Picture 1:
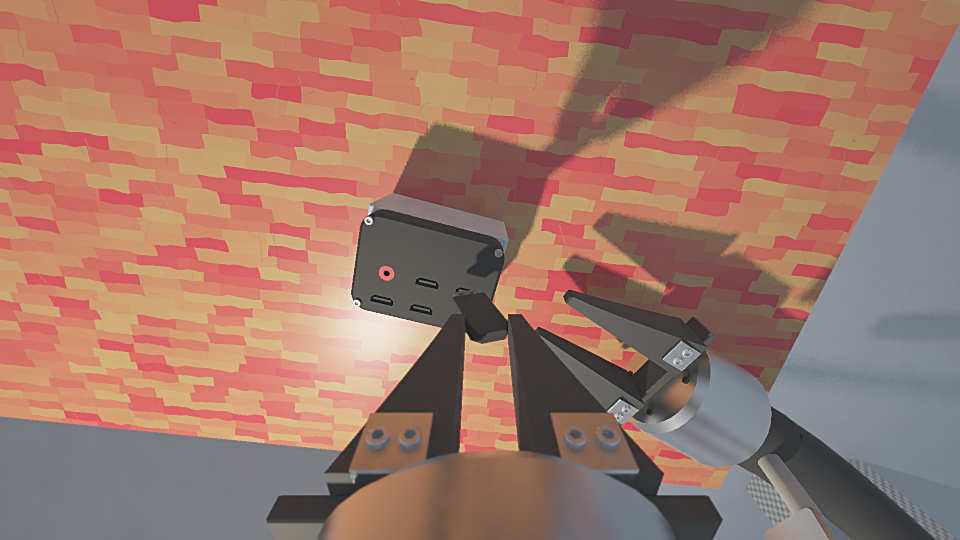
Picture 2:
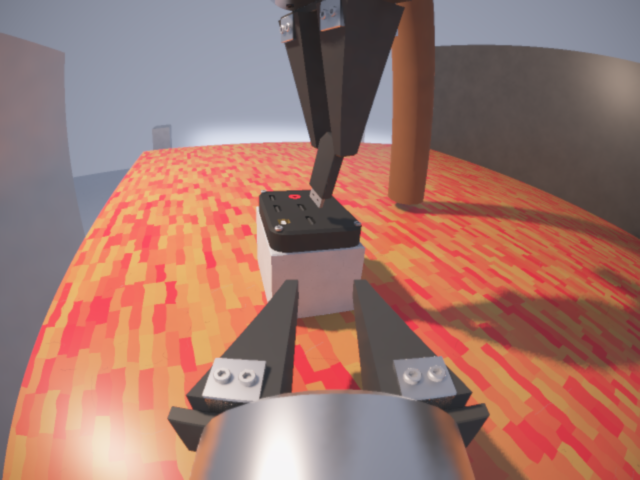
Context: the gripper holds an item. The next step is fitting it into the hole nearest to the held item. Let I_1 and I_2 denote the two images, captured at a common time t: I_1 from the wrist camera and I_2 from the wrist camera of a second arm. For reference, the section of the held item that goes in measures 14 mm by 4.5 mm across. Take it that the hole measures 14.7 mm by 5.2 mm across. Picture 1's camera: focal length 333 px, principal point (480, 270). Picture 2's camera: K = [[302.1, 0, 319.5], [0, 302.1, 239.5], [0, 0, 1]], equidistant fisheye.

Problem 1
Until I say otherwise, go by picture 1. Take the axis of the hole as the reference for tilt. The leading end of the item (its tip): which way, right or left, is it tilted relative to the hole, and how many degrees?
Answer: Left, 18.4°
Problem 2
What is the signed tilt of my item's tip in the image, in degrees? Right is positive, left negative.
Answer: -18.4°
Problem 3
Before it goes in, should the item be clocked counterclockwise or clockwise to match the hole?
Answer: clockwise
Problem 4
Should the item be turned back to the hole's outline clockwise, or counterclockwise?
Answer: clockwise
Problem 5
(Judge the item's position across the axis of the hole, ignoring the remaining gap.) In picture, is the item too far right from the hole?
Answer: No
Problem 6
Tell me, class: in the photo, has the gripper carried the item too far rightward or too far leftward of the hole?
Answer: It has carried it too far leftward.
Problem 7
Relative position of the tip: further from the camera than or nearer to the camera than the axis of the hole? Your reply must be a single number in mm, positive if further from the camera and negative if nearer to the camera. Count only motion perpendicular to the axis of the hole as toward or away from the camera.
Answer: -4.6
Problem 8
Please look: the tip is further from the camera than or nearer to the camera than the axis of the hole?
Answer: nearer
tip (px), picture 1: (464, 294)
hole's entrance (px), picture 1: (467, 292)
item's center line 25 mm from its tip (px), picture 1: (477, 312)
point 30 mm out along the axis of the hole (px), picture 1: (464, 314)
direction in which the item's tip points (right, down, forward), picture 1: [-0.31, -0.33, 0.89]
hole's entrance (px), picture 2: (310, 220)
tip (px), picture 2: (316, 201)
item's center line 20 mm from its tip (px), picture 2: (323, 177)
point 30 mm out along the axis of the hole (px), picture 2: (313, 178)
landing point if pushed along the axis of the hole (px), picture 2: (315, 218)
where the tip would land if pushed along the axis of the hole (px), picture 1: (465, 285)
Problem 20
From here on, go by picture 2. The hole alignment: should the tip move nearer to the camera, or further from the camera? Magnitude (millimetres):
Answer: 3.3 mm nearer
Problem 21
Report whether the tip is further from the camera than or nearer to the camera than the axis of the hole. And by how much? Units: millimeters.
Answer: 3.3 mm further
